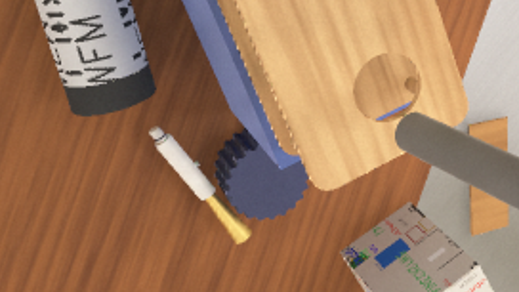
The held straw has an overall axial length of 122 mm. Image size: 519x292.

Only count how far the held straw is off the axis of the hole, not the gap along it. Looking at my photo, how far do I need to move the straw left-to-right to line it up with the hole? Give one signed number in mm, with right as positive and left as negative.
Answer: +2.4 mm

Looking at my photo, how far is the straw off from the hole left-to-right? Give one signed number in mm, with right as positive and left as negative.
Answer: -2.4 mm

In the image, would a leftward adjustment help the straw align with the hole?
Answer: No

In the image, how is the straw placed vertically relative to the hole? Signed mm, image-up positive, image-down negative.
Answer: -5.7 mm

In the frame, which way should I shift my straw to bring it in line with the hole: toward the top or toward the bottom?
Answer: top

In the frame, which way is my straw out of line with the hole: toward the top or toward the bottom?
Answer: bottom

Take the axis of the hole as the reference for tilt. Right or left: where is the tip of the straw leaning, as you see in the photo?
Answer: left

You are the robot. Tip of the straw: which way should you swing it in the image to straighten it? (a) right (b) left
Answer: a

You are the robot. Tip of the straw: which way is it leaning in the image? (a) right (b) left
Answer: b
